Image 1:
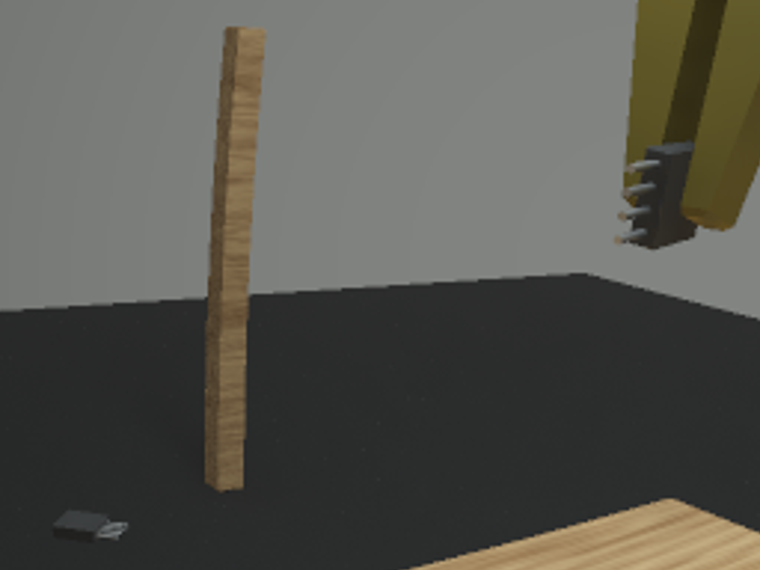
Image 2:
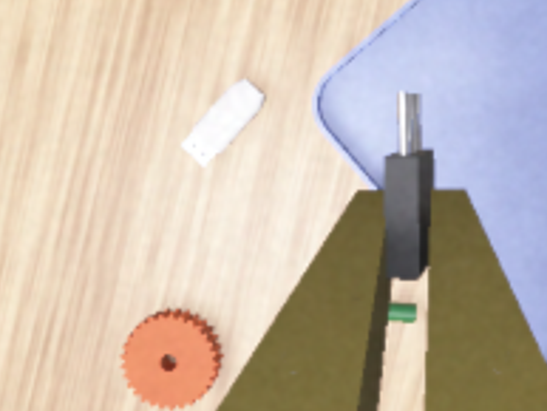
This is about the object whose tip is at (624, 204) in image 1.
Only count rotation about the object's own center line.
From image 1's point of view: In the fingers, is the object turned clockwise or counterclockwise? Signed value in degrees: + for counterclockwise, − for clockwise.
-7
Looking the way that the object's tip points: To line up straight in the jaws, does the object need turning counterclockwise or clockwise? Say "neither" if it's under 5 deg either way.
clockwise
